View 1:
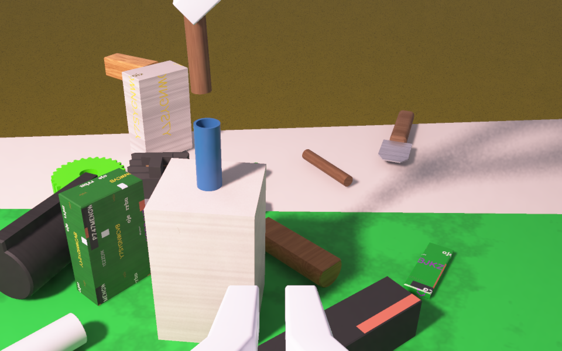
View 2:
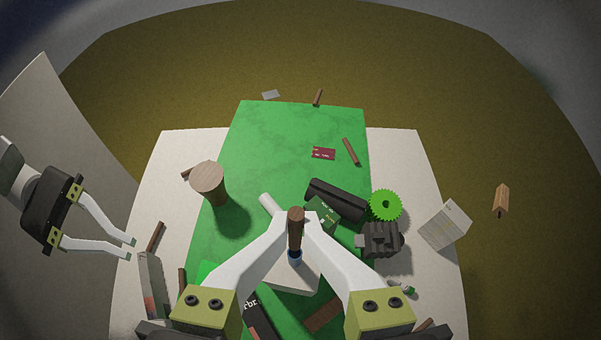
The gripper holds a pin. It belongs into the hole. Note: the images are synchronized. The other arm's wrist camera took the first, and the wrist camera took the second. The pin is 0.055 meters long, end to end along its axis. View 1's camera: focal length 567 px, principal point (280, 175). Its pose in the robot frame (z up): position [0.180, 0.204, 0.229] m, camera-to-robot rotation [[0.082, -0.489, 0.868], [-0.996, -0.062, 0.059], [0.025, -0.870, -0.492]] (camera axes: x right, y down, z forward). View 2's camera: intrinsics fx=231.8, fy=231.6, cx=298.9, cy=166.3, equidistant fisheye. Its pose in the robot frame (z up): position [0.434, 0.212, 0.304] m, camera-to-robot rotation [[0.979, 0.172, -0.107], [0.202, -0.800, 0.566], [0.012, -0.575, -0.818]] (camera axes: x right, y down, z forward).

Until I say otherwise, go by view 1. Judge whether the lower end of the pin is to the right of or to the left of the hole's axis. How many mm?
Left, 1.8 mm
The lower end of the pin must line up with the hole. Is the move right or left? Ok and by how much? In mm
Right, 1.8 mm
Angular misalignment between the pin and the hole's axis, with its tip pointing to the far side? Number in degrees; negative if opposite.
-1
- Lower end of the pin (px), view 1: (201, 90)
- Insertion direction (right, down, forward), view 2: [-0.01, 0.58, 0.82]
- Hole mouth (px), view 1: (206, 123)
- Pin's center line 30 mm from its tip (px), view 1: (195, 25)
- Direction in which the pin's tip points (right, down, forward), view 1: [0.02, 0.88, 0.48]
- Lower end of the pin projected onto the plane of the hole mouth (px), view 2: (294, 250)
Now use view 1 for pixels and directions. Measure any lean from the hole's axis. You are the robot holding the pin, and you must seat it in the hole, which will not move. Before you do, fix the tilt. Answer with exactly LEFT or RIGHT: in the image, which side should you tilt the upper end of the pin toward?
RIGHT
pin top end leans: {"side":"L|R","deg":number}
{"side":"L","deg":2}
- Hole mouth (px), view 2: (294, 252)
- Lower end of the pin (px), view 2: (294, 245)
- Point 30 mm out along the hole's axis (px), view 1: (204, 62)
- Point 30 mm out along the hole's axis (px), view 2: (294, 242)
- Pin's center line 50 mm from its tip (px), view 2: (296, 217)
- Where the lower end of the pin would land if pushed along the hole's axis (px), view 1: (203, 123)
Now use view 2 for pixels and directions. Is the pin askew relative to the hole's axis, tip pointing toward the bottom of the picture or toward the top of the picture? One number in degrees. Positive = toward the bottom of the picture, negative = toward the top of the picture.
2
